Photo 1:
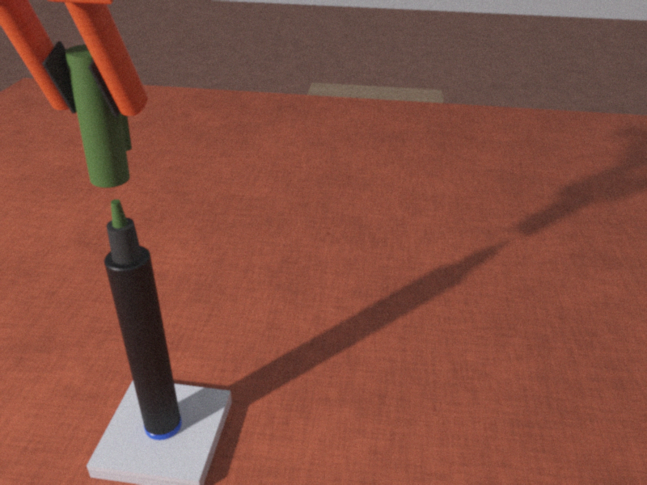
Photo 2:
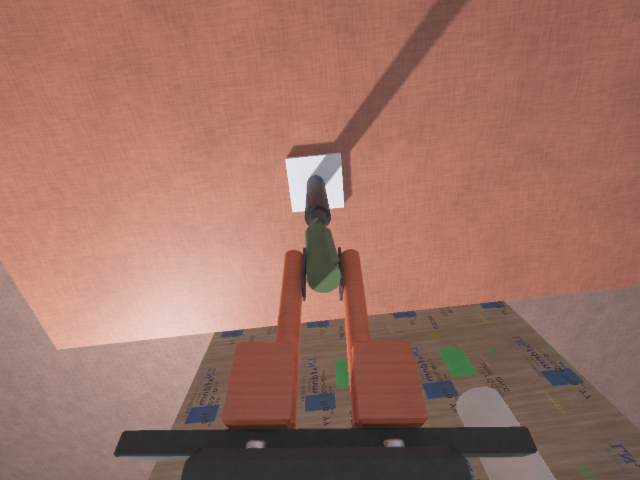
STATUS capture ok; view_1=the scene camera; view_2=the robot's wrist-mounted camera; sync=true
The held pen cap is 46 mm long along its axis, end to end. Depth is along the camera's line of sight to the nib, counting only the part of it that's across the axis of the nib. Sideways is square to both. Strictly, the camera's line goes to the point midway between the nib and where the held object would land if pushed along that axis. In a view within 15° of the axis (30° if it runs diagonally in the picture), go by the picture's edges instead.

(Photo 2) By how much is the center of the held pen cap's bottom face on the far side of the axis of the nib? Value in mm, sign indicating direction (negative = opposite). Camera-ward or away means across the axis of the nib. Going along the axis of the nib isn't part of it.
-1
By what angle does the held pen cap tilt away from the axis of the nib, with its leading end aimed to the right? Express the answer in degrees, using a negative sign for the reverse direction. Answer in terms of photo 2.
-2
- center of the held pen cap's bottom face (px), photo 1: (110, 178)
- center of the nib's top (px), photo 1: (115, 201)
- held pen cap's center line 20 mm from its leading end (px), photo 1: (101, 127)
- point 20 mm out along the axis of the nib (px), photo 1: (104, 152)
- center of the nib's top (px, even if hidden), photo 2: (318, 231)
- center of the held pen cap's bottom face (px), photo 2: (317, 235)
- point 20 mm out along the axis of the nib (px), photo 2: (319, 245)
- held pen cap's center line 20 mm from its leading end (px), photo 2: (319, 250)
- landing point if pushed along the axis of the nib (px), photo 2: (316, 229)
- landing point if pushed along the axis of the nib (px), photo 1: (114, 199)
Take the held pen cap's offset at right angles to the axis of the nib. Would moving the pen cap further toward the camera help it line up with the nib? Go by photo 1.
Yes
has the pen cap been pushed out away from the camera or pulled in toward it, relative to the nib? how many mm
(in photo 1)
pushed out away from the camera, 2 mm
